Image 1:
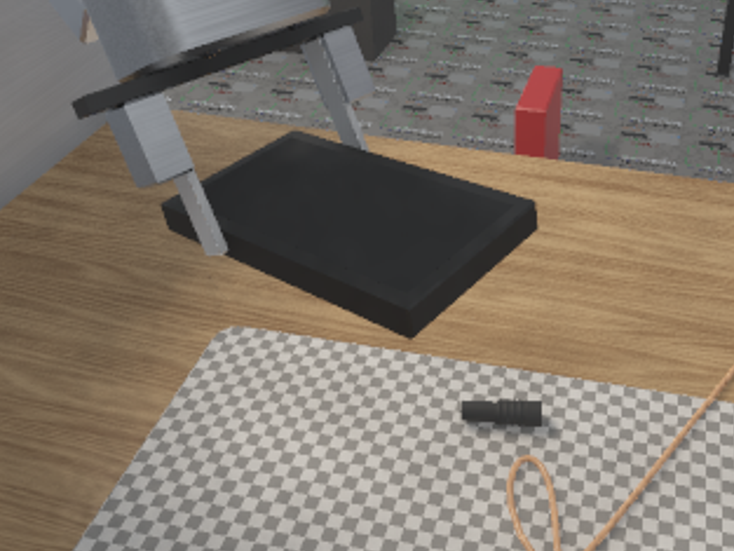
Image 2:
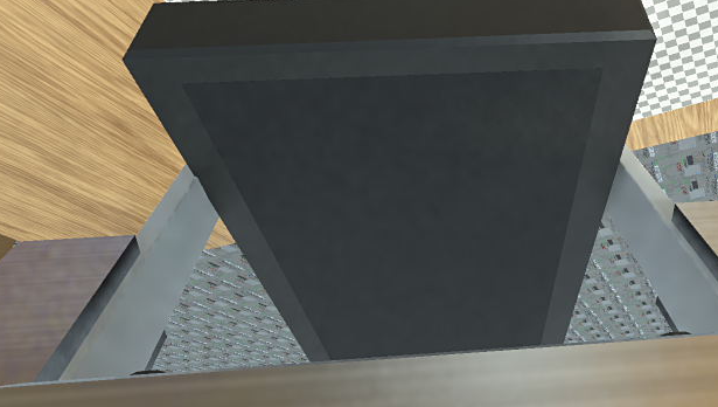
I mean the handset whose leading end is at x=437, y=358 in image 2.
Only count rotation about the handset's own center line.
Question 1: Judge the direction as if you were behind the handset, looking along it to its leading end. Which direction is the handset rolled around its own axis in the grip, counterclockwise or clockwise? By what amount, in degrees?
4° clockwise

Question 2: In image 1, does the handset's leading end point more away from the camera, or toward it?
toward
